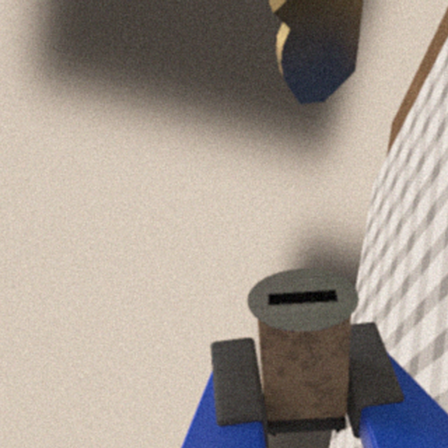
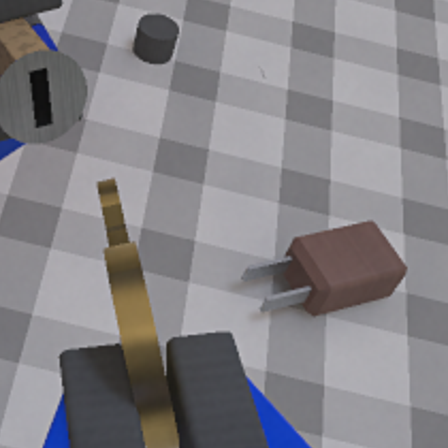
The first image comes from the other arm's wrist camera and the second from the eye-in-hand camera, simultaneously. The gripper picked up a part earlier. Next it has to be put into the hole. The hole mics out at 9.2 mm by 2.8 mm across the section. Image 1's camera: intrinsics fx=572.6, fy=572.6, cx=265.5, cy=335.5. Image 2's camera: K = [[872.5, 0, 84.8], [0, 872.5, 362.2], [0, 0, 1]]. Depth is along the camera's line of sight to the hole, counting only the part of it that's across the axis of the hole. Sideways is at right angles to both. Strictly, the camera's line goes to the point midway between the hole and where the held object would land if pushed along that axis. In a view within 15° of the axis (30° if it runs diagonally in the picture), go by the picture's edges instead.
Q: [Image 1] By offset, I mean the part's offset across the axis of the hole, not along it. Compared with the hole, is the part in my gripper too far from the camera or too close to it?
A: It's too far from the camera.

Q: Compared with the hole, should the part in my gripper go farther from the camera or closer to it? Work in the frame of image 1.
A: It should go closer to the camera.

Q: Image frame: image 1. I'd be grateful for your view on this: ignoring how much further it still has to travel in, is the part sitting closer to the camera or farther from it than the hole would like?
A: farther

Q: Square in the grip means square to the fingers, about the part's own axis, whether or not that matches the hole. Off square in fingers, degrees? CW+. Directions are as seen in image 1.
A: -8°

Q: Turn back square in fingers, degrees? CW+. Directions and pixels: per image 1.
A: +8°

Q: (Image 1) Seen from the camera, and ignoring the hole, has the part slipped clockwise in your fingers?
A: No

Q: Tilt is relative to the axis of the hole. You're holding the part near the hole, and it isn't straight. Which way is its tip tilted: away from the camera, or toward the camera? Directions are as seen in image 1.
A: away

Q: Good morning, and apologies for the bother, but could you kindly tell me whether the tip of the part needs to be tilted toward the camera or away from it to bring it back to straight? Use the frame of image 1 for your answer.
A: Toward

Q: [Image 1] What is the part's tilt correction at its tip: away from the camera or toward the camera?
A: The tip needs 15° toward the camera.

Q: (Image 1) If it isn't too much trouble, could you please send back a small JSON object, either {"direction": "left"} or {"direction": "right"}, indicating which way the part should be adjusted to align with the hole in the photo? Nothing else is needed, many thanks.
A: {"direction": "left"}

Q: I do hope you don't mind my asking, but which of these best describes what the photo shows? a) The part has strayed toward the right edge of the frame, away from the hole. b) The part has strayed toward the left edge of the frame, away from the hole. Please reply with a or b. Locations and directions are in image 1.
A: a

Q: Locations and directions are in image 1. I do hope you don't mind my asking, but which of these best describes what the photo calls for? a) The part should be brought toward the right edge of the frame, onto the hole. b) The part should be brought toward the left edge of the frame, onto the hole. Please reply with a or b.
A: b

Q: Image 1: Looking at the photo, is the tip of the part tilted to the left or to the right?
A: To the left.

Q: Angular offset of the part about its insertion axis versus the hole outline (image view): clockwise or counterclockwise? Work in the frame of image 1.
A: counterclockwise
